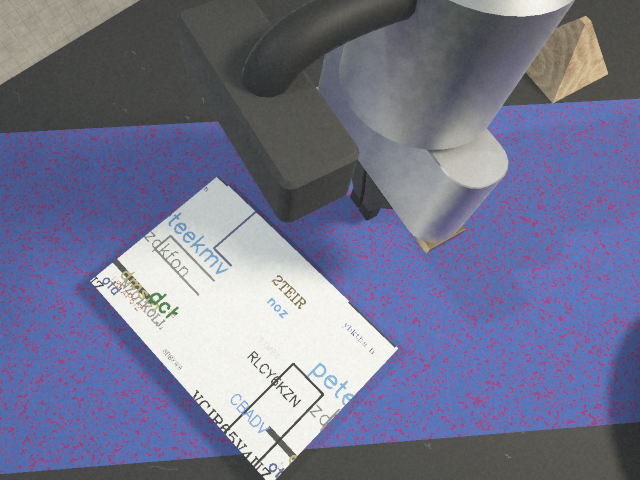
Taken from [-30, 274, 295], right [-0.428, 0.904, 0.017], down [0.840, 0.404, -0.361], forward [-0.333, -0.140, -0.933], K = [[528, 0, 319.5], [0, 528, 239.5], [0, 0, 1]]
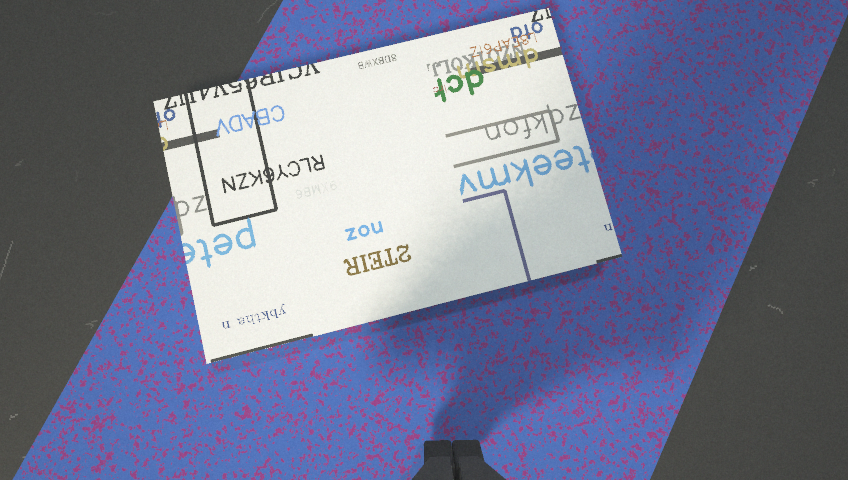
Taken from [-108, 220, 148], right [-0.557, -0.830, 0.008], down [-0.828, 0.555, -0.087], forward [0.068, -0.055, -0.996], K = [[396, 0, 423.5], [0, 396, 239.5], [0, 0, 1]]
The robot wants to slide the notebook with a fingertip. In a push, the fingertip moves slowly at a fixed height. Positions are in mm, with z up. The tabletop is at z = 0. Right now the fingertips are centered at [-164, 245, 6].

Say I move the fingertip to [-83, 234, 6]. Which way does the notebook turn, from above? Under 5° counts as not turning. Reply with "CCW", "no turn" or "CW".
CW

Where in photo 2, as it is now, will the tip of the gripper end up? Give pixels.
[350, 239]

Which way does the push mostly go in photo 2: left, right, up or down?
up
